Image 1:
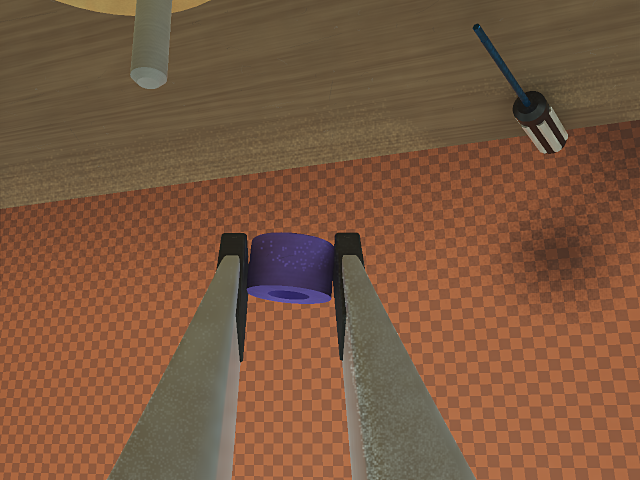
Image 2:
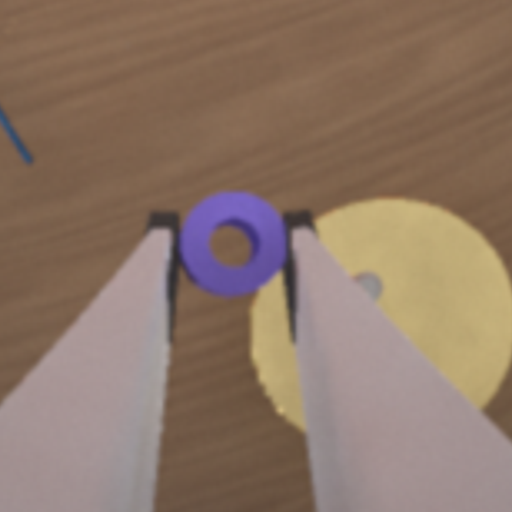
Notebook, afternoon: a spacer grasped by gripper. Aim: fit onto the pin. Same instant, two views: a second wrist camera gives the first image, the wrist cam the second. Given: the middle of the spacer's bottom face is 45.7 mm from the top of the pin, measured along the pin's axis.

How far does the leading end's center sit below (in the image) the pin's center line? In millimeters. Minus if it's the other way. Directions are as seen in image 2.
-8
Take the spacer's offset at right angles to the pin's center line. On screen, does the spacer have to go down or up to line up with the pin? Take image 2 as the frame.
Down
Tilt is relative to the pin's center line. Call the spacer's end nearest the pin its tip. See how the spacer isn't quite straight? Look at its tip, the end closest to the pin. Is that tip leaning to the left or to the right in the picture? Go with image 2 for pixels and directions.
Left
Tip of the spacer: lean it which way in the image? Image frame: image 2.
Right
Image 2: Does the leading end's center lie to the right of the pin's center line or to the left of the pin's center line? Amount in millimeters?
Left, 41 mm
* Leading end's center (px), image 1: (293, 245)
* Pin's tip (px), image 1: (148, 83)
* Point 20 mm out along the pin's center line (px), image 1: (143, 147)
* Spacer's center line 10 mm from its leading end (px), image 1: (290, 279)
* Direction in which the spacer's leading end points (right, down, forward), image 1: [0.08, -0.95, 0.29]
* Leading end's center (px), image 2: (227, 249)
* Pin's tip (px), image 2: (367, 287)
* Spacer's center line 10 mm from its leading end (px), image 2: (232, 244)
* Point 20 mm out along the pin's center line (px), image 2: (380, 282)
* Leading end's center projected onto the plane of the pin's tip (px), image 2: (226, 265)
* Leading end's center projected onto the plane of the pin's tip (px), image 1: (292, 99)
